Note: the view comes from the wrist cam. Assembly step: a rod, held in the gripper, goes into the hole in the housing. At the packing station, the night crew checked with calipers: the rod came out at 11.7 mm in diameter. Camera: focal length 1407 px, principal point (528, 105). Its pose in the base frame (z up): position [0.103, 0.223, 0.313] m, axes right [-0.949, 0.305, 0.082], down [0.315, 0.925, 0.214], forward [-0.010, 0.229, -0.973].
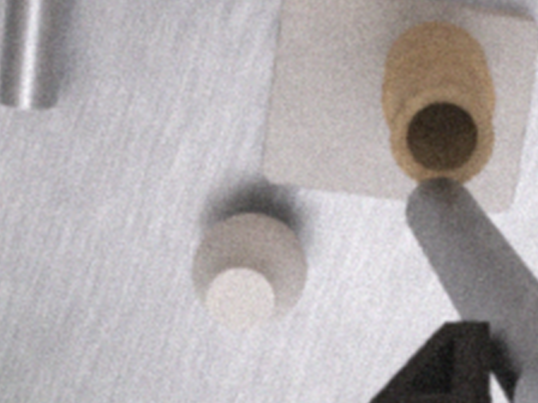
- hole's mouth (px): (442, 138)
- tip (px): (439, 210)
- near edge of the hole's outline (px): (439, 103)
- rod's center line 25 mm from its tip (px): (469, 254)
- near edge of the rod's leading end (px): (436, 176)
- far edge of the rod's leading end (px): (442, 243)
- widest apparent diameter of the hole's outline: 73 px
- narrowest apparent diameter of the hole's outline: 70 px
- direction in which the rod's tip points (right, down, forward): [-0.24, -0.19, 0.95]
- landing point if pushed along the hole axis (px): (439, 206)
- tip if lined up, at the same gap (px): (442, 142)
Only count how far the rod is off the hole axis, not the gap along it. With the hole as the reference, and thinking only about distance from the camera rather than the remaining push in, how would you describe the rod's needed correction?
Closer to the camera
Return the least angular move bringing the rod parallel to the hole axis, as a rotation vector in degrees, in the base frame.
[2, 9, 0]
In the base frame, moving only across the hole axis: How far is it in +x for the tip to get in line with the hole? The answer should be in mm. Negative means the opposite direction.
-4.2
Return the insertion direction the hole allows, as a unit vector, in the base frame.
[0.00, 0.00, -1.00]
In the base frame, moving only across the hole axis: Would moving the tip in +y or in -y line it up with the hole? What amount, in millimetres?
11.0 mm -y
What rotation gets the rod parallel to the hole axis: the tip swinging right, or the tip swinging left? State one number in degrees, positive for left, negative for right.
-9
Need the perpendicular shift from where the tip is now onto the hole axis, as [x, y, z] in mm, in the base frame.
[-4.2, -11.0, 0.0]
